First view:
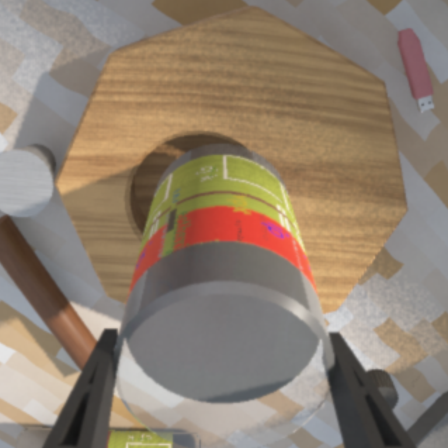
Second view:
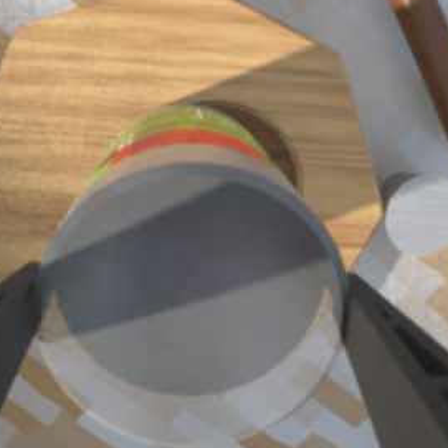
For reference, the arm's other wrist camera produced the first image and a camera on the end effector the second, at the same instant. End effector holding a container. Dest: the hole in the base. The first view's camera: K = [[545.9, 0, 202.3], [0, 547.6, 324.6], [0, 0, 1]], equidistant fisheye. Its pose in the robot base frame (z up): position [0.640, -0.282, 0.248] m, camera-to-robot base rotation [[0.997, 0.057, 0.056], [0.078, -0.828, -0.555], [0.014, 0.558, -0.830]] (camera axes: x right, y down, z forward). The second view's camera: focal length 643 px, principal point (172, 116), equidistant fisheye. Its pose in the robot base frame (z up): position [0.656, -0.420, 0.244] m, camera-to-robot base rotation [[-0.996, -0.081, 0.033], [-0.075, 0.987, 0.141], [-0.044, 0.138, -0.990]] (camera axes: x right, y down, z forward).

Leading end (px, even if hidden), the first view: (221, 206)
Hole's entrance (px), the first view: (197, 201)
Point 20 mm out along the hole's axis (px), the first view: (198, 220)
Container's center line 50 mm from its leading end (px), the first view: (222, 264)
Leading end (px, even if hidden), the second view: (184, 186)
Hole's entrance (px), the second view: (213, 190)
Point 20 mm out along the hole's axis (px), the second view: (214, 206)
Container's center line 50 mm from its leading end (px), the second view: (187, 227)
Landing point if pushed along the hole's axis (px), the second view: (184, 185)
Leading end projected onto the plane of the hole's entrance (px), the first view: (221, 205)

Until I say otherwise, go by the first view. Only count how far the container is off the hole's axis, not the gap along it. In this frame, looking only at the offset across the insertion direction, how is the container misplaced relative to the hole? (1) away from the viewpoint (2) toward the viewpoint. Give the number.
1

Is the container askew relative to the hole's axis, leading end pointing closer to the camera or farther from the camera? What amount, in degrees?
Closer, 1 deg

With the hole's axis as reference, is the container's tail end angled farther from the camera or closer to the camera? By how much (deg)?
Farther, 1 deg

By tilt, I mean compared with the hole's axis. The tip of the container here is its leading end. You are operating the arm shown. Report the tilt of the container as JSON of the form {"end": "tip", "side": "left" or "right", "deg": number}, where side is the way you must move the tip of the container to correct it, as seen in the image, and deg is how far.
{"end": "tip", "side": "left", "deg": 2}

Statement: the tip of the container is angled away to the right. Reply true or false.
true

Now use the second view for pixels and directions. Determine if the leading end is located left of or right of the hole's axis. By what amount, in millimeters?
Left, 9.8 mm

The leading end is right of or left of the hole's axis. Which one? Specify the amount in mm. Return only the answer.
Left, 9.8 mm
